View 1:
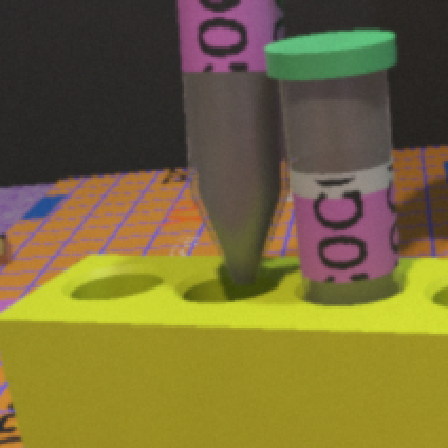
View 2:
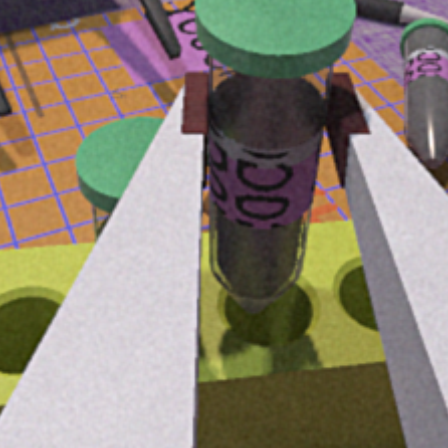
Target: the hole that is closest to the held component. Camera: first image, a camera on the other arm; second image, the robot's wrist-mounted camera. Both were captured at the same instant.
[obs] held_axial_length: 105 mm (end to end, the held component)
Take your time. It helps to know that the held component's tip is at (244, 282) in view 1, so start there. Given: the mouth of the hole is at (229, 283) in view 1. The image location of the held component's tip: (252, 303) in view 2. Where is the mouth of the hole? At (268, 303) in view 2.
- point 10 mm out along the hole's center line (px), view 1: (224, 246)
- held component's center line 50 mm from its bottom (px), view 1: (234, 79)
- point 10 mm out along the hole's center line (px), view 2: (271, 280)
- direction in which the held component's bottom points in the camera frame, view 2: [-0.02, 0.72, 0.69]
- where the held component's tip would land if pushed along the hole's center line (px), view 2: (252, 304)
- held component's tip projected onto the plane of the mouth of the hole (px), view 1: (245, 284)

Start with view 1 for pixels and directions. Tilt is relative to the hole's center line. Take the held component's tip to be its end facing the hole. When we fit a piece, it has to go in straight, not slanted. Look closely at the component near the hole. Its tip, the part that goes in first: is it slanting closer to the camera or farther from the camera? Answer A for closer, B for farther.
A

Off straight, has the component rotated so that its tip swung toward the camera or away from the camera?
Toward the camera

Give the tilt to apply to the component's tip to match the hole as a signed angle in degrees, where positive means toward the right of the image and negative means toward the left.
+5°

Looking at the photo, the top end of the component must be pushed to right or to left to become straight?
left

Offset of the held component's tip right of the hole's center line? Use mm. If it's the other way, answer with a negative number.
4.1

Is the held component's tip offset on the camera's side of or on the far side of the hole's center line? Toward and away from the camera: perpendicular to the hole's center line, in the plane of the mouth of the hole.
camera's side

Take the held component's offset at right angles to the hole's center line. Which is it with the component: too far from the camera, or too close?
Too close to the camera, 2.3 mm.
